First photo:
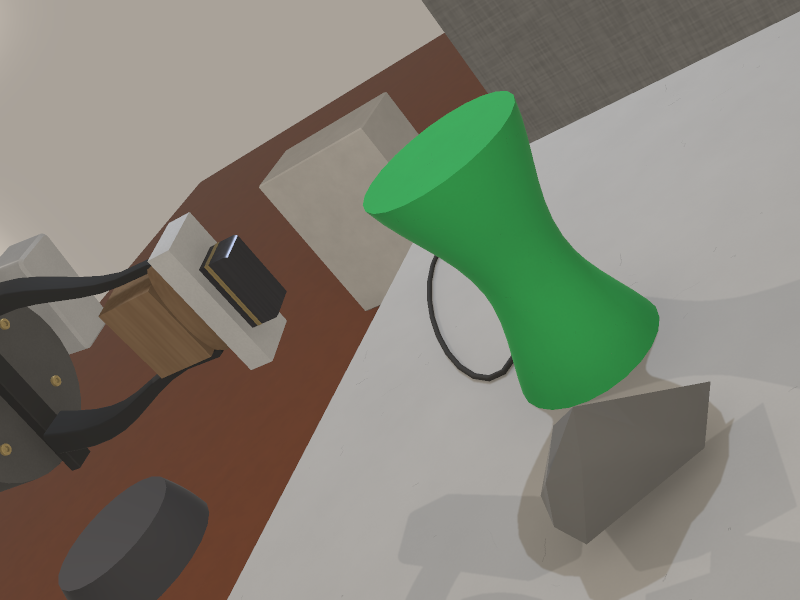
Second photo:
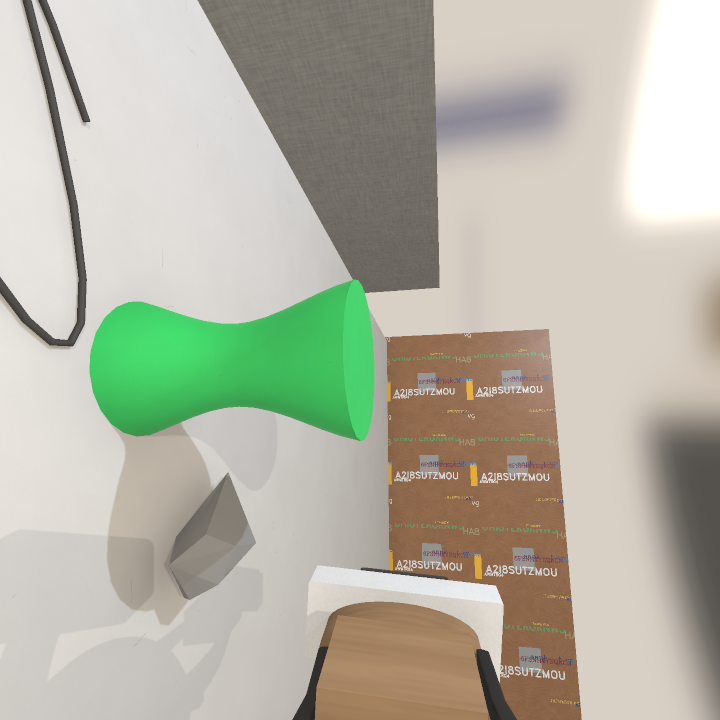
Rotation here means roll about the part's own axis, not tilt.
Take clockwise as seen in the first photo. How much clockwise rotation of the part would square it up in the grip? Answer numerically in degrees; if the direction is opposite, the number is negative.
5
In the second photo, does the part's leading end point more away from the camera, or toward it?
Away
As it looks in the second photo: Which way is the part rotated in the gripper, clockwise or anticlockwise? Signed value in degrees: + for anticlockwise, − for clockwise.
-5
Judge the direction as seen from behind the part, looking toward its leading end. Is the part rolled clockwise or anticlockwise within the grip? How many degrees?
5° clockwise
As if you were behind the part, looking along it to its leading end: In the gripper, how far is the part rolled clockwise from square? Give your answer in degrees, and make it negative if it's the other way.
5
